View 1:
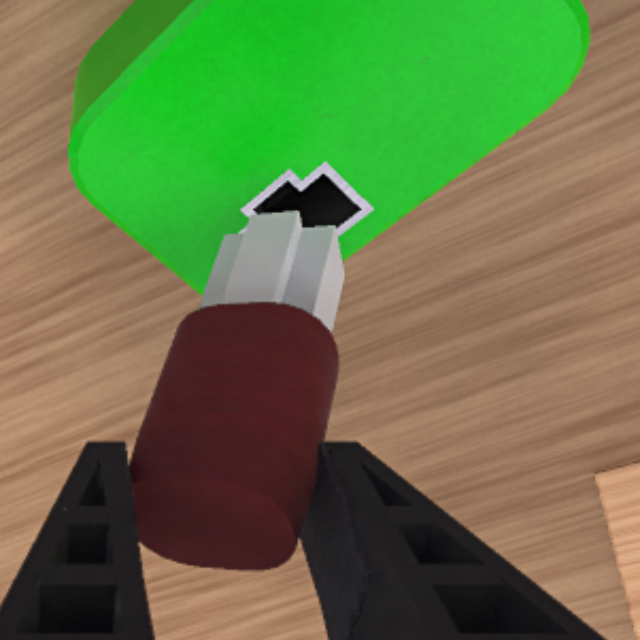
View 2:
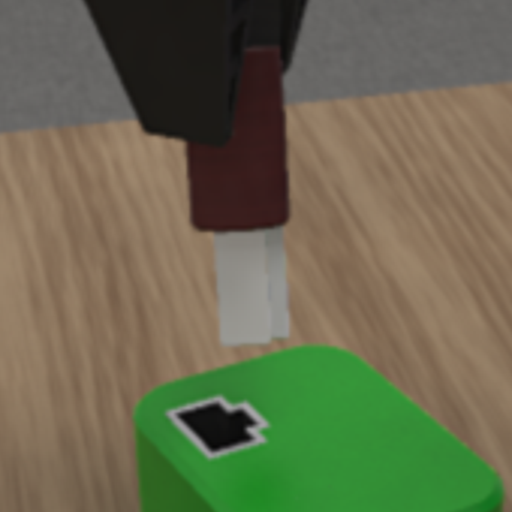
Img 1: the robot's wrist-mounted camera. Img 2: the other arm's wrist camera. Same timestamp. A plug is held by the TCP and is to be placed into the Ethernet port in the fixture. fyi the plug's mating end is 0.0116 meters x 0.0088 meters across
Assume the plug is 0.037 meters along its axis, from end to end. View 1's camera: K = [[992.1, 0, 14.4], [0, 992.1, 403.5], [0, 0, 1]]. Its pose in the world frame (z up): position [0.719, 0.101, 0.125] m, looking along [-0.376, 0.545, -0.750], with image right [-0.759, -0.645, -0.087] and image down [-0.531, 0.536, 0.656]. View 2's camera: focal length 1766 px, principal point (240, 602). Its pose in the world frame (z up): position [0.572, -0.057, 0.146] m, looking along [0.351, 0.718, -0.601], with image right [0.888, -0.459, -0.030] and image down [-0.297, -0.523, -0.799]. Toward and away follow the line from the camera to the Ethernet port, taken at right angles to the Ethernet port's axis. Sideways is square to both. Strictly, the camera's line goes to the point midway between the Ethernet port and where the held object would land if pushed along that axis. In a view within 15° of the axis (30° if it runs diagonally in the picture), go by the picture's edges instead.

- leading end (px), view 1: (284, 253)
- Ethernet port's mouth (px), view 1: (301, 223)
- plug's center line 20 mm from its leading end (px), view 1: (246, 385)
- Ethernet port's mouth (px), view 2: (215, 426)
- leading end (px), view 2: (248, 337)
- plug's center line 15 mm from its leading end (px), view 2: (241, 223)
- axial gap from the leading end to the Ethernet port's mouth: 12.5 mm
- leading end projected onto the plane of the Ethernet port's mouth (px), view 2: (250, 417)
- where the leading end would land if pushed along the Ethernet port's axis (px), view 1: (272, 195)

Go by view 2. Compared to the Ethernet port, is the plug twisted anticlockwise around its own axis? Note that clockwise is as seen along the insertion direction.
no

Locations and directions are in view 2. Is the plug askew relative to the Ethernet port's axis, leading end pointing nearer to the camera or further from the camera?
nearer

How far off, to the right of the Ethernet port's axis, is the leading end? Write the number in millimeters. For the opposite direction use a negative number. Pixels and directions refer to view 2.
4.9

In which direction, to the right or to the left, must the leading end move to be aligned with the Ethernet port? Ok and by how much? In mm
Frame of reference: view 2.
4.9 mm left

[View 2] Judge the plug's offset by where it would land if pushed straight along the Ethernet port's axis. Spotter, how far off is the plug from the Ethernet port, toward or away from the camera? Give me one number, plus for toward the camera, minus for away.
-2.3 mm

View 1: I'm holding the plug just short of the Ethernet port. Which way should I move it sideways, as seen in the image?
Right.

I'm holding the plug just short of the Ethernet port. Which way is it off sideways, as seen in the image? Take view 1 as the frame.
Left.

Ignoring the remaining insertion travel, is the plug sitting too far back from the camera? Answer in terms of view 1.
No.
